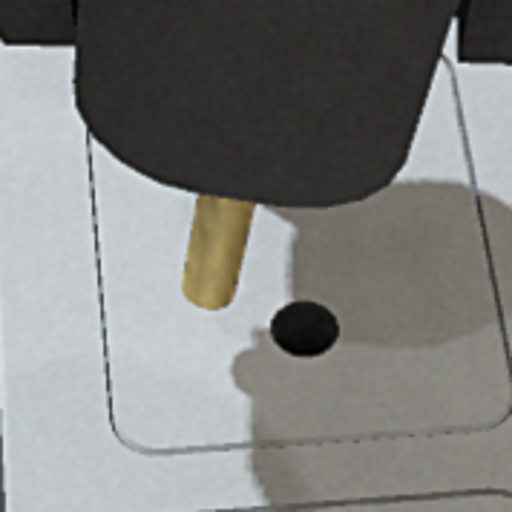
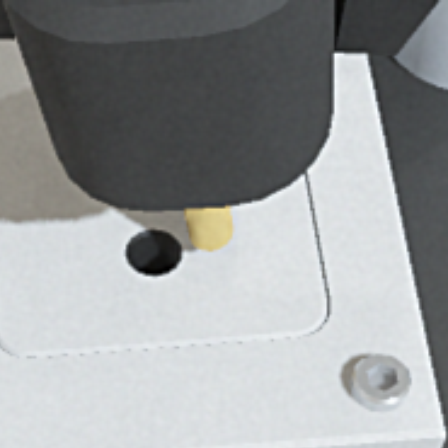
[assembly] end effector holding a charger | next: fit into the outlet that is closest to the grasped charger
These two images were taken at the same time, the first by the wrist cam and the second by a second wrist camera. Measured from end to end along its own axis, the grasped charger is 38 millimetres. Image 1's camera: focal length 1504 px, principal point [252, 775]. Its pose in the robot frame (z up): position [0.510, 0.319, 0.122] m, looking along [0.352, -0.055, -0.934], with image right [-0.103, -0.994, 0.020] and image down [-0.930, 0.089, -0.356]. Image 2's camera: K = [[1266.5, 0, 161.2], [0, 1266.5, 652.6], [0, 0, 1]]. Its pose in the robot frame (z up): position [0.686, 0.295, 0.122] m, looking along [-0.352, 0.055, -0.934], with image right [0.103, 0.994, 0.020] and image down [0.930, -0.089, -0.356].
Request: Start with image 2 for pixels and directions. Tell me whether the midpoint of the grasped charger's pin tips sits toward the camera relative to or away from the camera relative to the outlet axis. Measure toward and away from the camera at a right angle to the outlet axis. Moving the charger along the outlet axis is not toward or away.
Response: Away
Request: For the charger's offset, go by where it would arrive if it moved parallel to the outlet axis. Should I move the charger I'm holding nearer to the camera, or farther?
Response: I should move it nearer.
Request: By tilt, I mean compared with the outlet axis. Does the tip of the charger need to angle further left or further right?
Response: Further left
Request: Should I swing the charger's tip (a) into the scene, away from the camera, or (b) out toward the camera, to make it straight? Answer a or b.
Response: b
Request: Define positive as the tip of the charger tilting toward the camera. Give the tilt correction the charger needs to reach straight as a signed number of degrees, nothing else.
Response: 7
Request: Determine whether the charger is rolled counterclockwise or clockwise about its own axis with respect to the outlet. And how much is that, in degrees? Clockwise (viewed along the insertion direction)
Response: Clockwise, 8°
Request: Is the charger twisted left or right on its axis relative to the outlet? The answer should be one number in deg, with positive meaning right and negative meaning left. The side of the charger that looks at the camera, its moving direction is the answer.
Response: -8
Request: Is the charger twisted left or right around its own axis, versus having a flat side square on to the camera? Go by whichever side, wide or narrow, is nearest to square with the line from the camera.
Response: Left
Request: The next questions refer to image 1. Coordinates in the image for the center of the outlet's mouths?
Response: [291, 235]
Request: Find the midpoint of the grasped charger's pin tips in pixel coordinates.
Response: [211, 208]
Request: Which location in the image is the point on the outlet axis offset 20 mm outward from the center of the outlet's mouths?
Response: [303, 42]
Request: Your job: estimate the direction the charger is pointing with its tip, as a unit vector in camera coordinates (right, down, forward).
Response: [-0.18, 0.46, 0.87]
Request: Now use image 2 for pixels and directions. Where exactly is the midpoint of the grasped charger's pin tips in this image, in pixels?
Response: [213, 147]
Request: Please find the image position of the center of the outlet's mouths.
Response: [144, 175]
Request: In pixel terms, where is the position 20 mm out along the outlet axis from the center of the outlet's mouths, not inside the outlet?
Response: [146, 9]
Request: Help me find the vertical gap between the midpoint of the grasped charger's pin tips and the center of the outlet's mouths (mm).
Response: 3.5 mm
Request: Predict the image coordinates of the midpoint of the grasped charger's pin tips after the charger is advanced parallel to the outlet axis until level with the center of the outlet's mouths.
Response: [211, 173]
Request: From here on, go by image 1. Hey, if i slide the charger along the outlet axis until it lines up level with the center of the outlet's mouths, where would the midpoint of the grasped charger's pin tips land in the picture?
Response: [211, 238]
